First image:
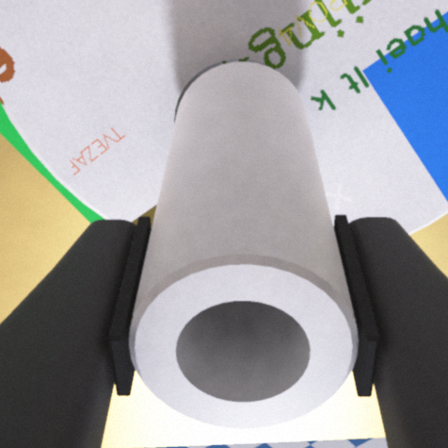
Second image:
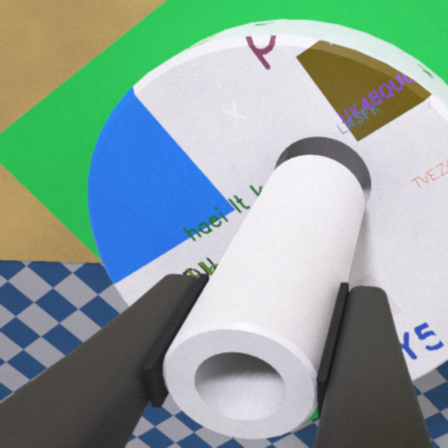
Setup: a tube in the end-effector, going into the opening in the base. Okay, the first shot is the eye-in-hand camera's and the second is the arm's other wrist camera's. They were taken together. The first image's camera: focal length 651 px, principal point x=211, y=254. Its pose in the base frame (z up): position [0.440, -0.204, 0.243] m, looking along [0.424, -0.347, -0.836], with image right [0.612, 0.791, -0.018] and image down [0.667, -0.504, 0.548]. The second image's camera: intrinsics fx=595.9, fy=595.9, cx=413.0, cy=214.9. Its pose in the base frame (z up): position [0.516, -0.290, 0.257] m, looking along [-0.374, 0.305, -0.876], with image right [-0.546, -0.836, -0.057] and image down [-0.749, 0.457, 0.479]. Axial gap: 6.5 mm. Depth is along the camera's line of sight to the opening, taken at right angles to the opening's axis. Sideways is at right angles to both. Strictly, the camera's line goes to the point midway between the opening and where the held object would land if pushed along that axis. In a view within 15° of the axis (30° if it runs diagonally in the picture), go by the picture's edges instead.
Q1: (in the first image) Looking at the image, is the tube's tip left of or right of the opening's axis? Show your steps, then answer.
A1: Tip at x=241, y=127, opening at x=237, y=122
Gap along the axis ≈ 6.5 mm
Pushed straight in, it lands at x=240, y=113
Its miss has a component of 3.2 px right
Scale that way ≈ 5.29 px/mm
Offset = 3.2 / 5.29 = 0.6 mm
Answer: Right
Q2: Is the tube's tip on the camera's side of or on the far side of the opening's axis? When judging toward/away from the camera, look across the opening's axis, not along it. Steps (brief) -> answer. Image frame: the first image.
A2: The first image: tip at x=241, y=127, opening at x=237, y=122
The second image: tip at x=315, y=200, opening at x=322, y=182
Let g be the gap along the axis, d the offset away from the first image's camera, and s the offset to the right in the first image
s ≈ 0.6 mm
In the first image it looks 0.8 mm out along the axis: 0.37 g + 0.93 d - 0.01 s = 0.8
In the second image it looks 4.7 mm out along the axis: 0.47 g - 0.8 d + 0.37 s = 4.7
Solving: g = 6.6 mm, d = -1.7 mm
Answer: Camera's side
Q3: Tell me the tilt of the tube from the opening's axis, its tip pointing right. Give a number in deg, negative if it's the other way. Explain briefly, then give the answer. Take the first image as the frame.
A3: Tip at x=241, y=127
50 mm back along its center line: x=242, y=292
If it were straight, that would be at x=249, y=293
The difference has a component of 7.5 px left
At about 8.63 px/mm, that's 7.5 / 8.63 = 0.9 mm
Its rear end leans asin(0.9 / 50) = 1° that way, so its tip points right
Answer: 1
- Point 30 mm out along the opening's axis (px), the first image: x=240, y=198
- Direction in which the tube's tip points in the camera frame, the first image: [0.04, -0.55, 0.84]
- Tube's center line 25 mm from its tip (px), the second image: x=292, y=257
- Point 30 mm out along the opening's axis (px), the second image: x=294, y=246
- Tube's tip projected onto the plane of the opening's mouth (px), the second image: x=320, y=188
